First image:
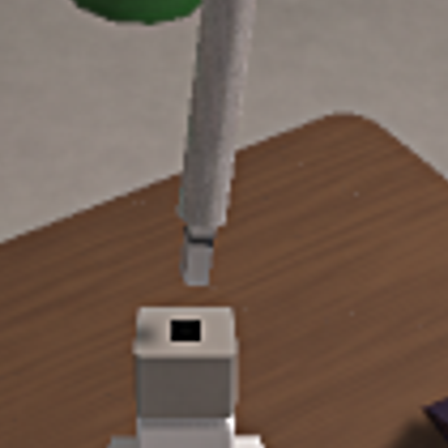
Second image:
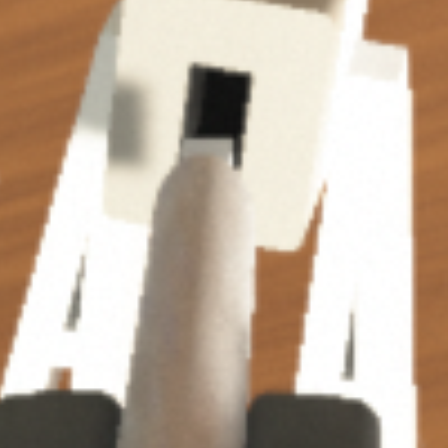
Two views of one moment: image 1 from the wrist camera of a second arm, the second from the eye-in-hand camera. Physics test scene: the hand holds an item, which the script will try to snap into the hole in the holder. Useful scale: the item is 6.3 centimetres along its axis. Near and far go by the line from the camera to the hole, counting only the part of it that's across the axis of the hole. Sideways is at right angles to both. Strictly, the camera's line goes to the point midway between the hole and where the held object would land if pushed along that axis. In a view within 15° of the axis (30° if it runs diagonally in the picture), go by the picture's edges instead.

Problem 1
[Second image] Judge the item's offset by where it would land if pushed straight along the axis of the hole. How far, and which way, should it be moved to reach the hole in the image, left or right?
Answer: 1.5 mm left

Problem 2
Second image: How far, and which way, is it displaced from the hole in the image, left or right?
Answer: 1.5 mm right

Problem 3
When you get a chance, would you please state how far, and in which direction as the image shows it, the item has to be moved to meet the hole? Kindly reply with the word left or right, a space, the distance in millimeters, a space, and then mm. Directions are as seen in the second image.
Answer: left 1.5 mm

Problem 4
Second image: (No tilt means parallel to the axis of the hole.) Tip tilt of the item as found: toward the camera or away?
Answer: As found, the tip is tilted 3° away from the camera.

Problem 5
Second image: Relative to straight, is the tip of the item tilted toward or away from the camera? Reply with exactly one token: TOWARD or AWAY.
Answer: AWAY

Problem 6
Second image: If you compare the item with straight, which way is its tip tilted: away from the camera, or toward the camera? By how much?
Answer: Away from the camera, 3 degrees

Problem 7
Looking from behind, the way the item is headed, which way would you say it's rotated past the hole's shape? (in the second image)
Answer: Counterclockwise.

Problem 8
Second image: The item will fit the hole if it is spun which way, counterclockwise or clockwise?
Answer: clockwise

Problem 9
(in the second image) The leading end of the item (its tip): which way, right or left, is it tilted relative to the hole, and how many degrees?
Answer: Left, 6°

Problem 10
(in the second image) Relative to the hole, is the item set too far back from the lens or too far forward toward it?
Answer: Too far back from the lens, 1.1 mm.
